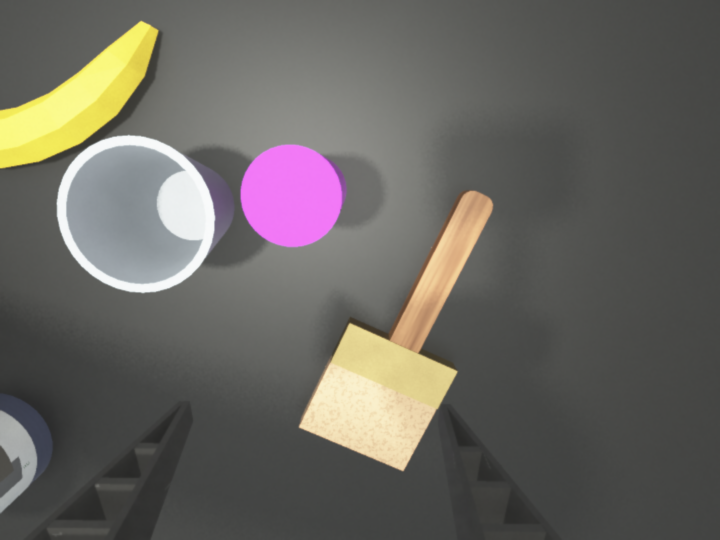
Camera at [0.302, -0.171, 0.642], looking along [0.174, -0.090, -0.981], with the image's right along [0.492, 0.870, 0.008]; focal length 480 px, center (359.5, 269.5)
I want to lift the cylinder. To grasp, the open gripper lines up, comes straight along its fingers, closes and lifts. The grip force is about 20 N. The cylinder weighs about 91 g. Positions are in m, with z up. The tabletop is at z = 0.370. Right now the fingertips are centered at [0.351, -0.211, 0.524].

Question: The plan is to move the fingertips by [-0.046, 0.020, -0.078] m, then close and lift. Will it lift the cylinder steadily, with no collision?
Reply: Yes

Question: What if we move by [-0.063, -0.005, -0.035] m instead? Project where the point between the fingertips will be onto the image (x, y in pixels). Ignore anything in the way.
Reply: [210, 205]

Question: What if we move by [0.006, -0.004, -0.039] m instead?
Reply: [323, 377]

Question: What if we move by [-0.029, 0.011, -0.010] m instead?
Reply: [297, 291]

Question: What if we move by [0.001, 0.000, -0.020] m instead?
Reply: [322, 383]

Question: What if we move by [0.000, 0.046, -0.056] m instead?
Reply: [433, 283]

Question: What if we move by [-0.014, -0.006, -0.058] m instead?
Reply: [296, 316]

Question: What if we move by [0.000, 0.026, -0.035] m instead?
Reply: [392, 325]

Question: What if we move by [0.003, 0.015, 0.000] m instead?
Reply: [370, 395]
